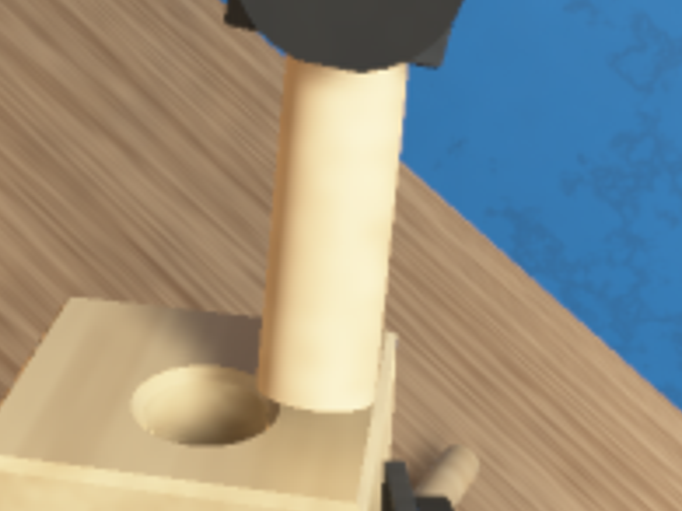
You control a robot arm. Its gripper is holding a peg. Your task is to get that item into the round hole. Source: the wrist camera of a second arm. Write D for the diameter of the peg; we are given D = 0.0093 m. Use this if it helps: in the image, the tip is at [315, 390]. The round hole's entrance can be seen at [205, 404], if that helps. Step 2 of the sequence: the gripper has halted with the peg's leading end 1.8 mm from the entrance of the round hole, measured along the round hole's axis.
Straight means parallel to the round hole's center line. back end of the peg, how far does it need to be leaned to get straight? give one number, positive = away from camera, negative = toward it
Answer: -13°
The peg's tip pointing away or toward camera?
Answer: toward
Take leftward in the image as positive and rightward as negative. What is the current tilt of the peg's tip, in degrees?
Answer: 4°
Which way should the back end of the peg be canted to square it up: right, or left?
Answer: It should be canted left.
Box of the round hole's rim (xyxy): [142, 371, 268, 439]
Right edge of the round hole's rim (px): [268, 406]
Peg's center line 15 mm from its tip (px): [333, 202]
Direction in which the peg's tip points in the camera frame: [-0.08, 0.99, 0.11]
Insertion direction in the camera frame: [0.00, 0.95, 0.32]
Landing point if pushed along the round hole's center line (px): [314, 410]
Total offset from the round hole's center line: 8.6 mm
